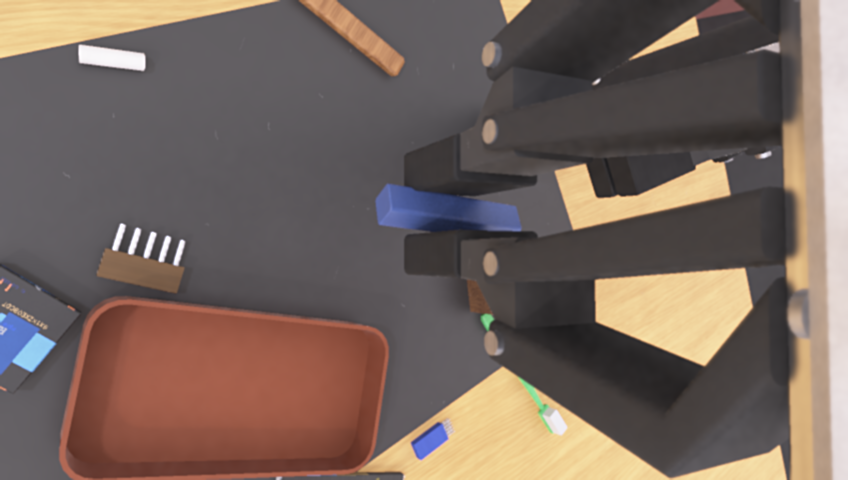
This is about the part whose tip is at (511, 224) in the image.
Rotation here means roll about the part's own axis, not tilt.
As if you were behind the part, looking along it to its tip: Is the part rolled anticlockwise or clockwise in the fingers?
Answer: Anticlockwise
